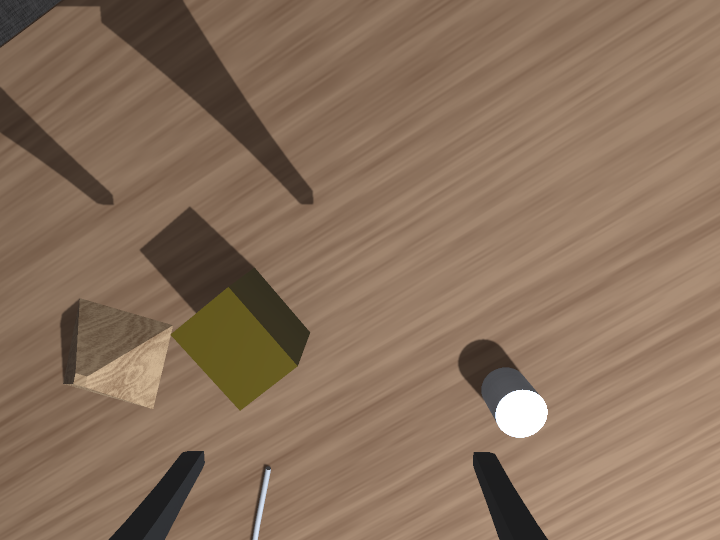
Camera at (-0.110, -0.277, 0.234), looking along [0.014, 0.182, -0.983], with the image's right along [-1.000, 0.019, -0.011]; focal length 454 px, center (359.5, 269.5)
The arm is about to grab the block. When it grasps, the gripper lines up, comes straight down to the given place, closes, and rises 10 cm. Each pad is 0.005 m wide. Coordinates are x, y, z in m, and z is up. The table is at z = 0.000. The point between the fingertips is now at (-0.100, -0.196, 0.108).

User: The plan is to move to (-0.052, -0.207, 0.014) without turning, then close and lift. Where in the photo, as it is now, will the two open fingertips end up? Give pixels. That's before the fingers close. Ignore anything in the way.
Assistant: (173, 330) and (335, 330)

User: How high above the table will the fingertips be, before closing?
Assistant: 0.014 m

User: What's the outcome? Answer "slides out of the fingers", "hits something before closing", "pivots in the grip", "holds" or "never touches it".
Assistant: holds
